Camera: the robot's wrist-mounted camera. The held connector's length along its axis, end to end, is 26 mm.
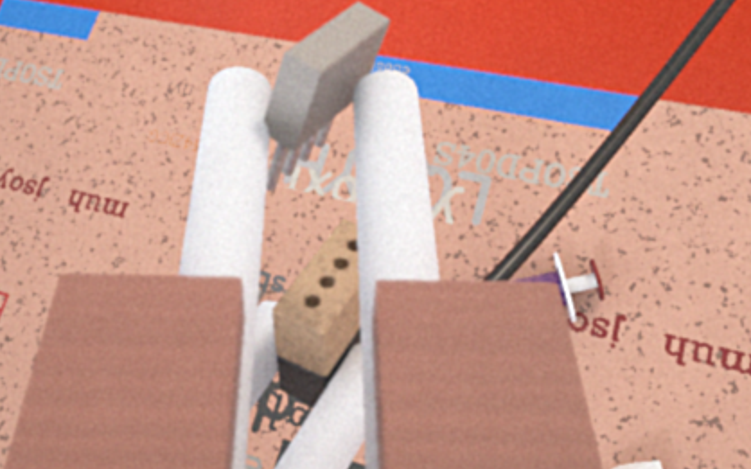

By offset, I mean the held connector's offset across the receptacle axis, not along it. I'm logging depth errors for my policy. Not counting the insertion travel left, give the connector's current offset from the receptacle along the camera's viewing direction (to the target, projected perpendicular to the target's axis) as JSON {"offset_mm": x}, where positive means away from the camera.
{"offset_mm": 1.9}

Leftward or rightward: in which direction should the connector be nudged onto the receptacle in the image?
Rightward

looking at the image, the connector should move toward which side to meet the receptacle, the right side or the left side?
the right side

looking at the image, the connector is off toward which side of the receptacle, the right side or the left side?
the left side

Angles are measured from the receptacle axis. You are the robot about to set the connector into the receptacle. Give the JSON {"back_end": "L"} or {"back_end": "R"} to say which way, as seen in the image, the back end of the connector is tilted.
{"back_end": "R"}

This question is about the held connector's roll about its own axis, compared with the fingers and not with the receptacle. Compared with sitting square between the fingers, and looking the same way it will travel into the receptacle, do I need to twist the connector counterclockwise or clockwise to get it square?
counterclockwise

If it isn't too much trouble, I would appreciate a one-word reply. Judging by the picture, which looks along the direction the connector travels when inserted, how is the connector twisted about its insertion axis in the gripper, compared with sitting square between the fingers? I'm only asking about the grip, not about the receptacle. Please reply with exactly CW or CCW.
CW

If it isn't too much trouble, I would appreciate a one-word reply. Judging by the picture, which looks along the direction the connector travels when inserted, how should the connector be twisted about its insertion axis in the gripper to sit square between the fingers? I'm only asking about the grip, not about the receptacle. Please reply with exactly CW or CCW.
CCW
